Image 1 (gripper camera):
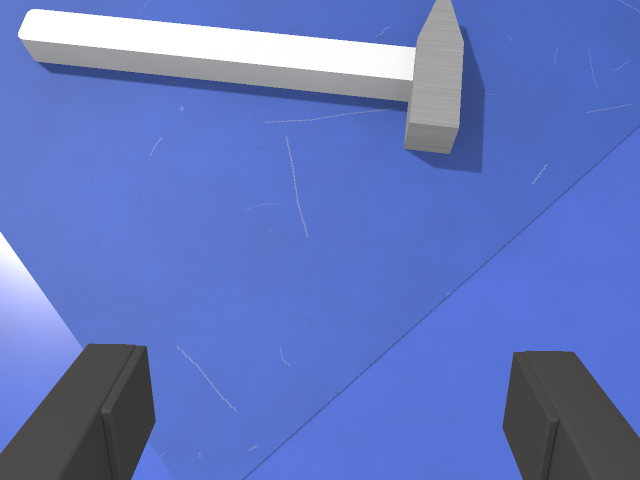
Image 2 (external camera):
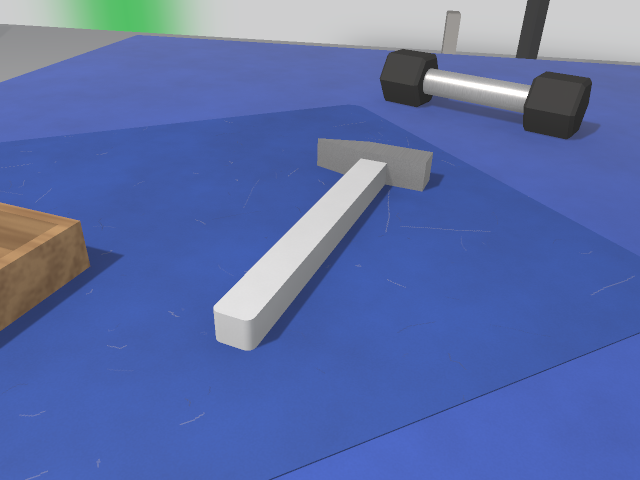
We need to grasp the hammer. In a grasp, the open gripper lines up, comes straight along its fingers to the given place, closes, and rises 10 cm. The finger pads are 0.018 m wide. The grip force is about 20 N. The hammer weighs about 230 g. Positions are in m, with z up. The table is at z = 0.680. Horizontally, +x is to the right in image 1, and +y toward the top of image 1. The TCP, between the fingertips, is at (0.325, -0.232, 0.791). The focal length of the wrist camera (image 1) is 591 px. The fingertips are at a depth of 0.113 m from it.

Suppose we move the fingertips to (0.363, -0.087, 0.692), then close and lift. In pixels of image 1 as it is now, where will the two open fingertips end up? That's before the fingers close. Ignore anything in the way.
(335, 89) and (490, 90)

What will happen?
It's held firmly, and lifts cleanly.

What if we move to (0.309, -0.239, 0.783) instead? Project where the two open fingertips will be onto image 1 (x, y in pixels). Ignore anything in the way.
(81, 428) and (423, 435)

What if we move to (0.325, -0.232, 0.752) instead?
(194, 409) and (463, 414)
